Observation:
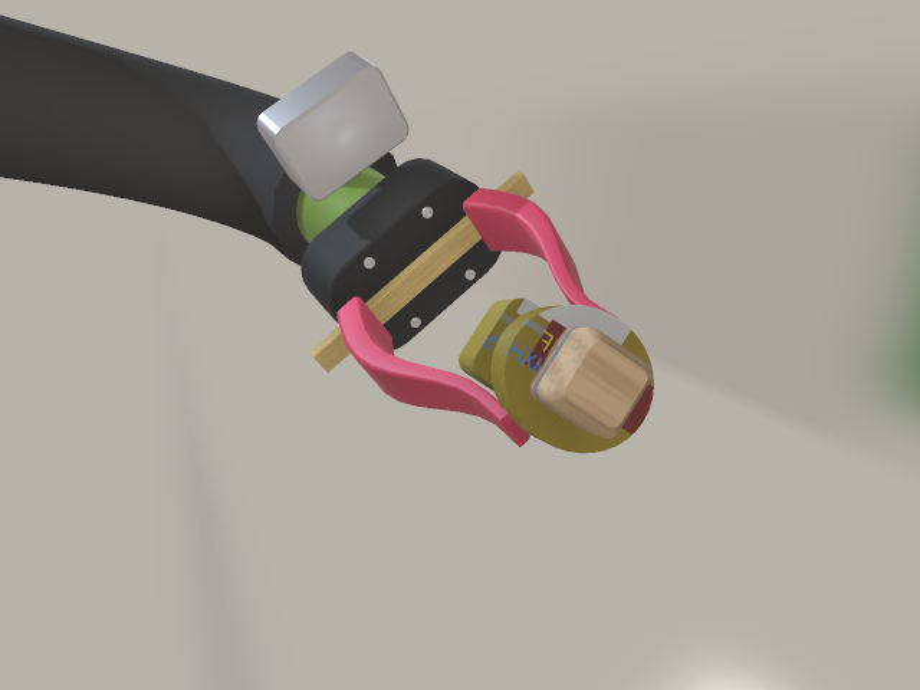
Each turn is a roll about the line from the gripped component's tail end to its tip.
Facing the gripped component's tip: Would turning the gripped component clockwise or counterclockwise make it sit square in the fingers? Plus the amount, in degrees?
16 degrees clockwise
